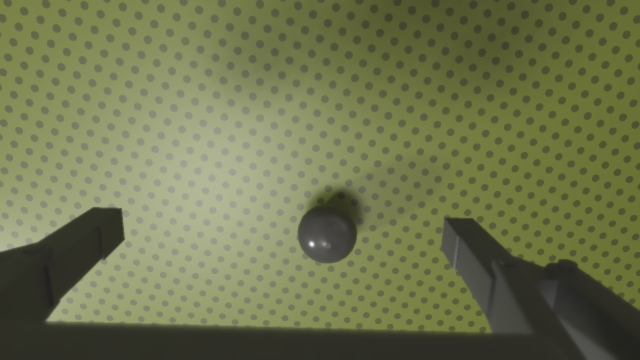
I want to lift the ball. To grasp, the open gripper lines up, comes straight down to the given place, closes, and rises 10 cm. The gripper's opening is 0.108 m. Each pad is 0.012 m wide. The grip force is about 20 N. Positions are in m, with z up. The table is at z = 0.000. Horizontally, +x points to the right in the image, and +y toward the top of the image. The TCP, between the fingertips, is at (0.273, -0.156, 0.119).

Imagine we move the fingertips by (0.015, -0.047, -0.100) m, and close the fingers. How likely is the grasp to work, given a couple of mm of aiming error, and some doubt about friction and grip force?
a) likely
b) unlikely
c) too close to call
a

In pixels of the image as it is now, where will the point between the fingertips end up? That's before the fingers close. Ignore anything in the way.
(324, 237)

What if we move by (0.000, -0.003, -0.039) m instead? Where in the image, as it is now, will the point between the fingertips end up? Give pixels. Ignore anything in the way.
(290, 198)

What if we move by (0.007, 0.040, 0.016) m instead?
(302, 119)

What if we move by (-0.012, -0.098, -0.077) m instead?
(276, 337)

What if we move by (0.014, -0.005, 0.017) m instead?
(326, 264)
